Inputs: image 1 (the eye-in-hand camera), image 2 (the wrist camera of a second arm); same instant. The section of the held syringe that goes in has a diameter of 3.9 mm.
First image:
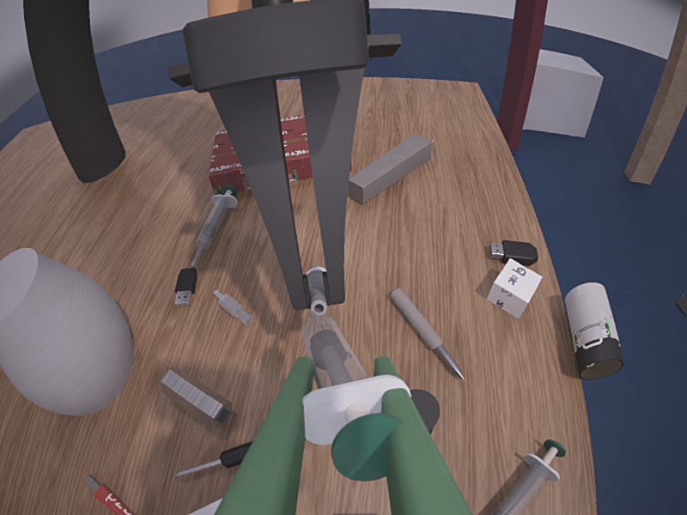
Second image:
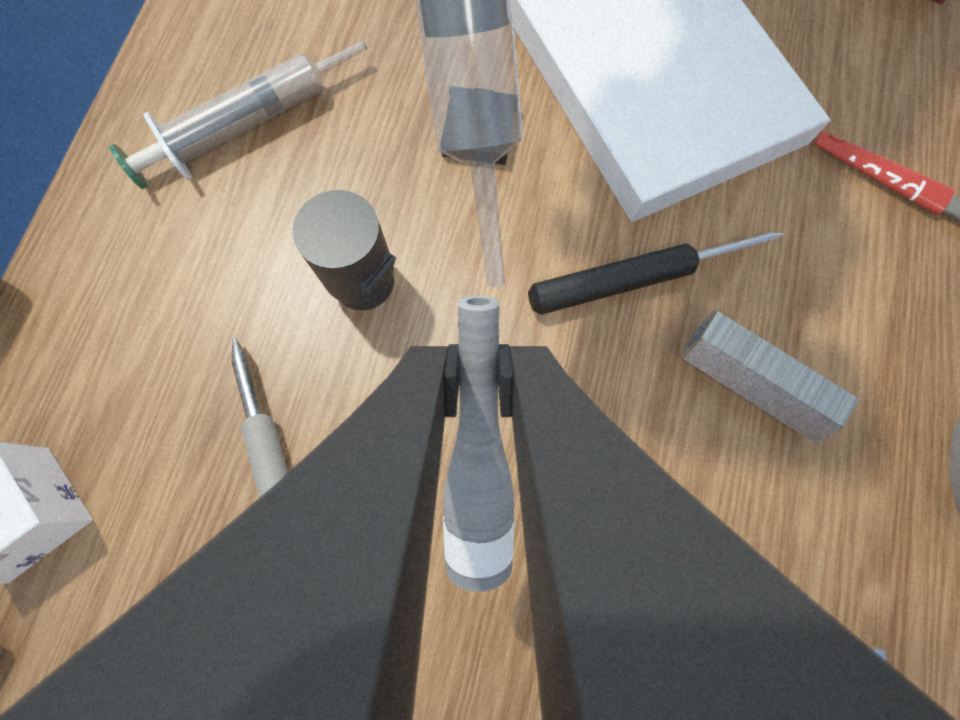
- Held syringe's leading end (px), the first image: (312, 314)
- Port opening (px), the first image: (318, 308)
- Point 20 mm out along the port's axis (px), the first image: (319, 324)
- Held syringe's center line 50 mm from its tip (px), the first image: (332, 360)
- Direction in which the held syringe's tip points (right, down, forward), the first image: [-0.20, -0.13, 0.97]
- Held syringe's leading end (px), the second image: (496, 284)
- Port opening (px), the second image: (478, 301)
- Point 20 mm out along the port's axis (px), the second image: (478, 180)
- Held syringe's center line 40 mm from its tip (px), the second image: (464, 16)
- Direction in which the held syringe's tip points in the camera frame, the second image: [0.12, 0.89, 0.43]
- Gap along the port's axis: 2.6 mm
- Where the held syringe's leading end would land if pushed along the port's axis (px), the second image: (496, 298)
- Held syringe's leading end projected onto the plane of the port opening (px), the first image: (312, 312)

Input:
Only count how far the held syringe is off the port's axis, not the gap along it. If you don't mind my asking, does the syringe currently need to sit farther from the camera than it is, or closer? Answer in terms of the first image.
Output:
closer

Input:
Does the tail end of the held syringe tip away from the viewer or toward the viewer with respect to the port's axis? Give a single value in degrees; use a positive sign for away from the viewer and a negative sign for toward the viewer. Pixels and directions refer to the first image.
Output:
-2

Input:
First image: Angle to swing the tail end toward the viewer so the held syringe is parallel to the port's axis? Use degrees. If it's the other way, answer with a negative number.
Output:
-2

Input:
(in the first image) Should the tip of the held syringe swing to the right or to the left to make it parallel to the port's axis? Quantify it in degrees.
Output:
Right, 7°

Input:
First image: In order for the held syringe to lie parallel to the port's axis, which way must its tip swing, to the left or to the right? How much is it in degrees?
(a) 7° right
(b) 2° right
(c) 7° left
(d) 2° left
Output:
a

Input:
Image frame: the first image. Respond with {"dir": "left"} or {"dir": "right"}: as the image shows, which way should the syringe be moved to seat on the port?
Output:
{"dir": "right"}
